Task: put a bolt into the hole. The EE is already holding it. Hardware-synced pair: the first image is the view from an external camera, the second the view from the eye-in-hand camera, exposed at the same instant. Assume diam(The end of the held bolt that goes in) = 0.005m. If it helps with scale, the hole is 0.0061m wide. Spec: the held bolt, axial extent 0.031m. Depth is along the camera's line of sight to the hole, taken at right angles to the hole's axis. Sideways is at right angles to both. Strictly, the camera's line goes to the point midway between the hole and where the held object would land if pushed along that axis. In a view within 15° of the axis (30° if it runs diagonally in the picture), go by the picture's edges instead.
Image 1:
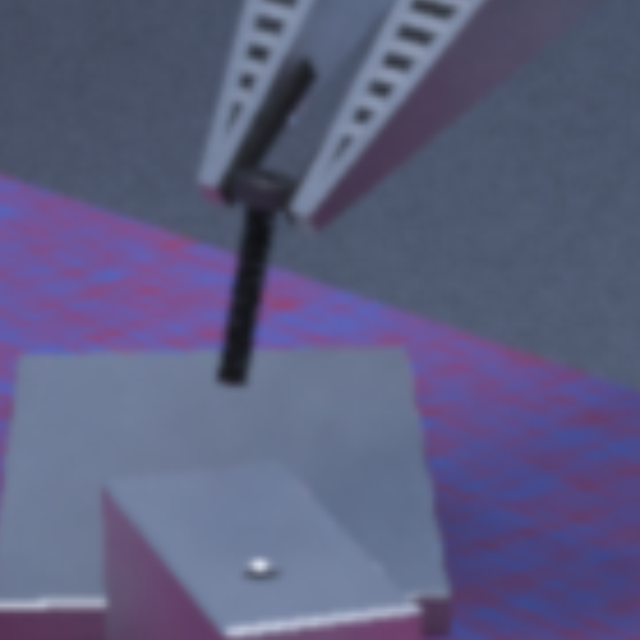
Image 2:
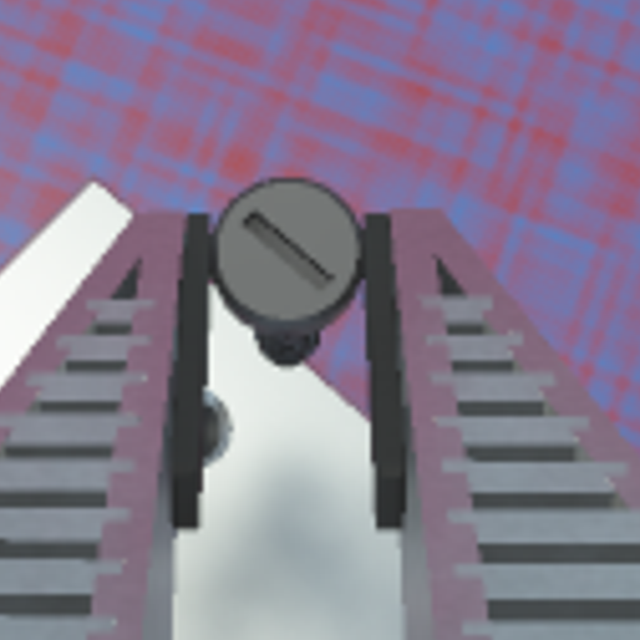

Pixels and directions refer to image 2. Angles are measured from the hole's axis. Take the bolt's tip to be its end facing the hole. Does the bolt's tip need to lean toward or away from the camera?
It needs to lean toward the camera.
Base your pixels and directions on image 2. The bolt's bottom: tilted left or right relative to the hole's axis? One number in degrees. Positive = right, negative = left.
4
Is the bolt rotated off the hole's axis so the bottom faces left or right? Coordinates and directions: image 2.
Right
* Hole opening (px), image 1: (260, 570)
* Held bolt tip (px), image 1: (231, 382)
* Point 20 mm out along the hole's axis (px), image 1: (258, 442)
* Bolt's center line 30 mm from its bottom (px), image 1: (266, 185)
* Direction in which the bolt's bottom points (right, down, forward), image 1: [-0.18, 0.95, 0.27]
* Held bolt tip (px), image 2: (287, 335)
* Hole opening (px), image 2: (188, 427)
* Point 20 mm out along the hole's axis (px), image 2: (213, 362)
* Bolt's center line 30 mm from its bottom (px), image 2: (287, 255)
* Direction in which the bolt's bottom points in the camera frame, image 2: [0.12, 0.14, 0.98]
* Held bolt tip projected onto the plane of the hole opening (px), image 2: (241, 430)
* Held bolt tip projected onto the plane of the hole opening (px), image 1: (234, 564)
